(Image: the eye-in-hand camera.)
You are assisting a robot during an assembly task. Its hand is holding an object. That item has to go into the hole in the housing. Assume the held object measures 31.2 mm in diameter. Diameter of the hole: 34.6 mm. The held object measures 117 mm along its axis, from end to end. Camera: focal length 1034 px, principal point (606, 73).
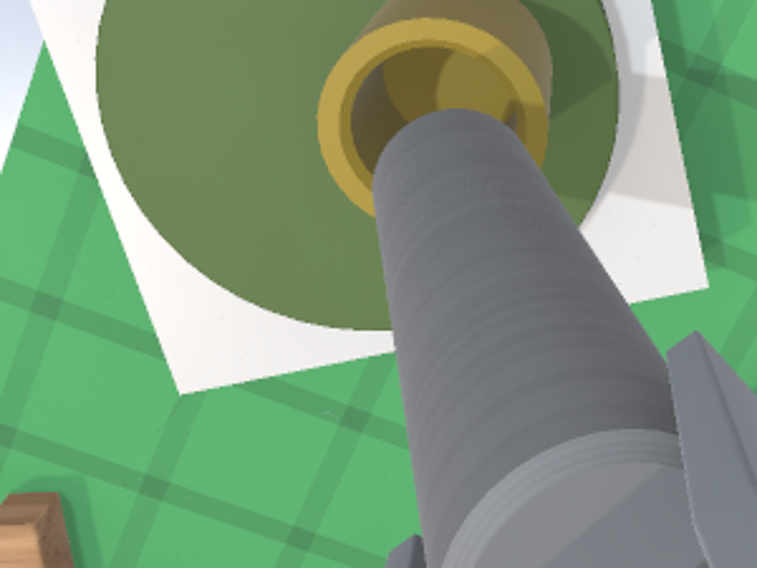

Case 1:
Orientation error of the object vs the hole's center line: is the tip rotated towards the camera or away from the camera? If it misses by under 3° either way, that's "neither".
Away
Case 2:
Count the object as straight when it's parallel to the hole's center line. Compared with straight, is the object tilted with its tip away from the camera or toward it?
It's tilted with its tip away from the camera.
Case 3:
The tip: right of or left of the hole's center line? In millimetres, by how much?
Right, 7.2 mm
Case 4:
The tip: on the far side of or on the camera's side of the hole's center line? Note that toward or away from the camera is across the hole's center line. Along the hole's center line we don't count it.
Far side
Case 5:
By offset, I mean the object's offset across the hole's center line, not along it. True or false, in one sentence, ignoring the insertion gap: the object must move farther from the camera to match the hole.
False, it must not move farther from the camera.
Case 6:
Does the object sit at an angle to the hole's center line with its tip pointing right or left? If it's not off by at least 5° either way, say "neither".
Left
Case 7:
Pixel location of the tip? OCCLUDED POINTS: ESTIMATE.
(453, 182)
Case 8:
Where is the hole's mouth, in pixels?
(433, 129)
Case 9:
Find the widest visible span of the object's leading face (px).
140 px
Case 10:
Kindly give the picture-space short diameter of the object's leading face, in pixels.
129 px
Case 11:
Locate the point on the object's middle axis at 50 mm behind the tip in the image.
(493, 288)
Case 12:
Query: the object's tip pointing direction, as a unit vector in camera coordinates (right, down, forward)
[-0.26, -0.22, 0.94]
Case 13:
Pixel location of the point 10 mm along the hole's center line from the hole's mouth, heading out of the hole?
(426, 146)
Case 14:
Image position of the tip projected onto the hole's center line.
(424, 151)
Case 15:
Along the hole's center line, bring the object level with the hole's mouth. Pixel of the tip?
(459, 159)
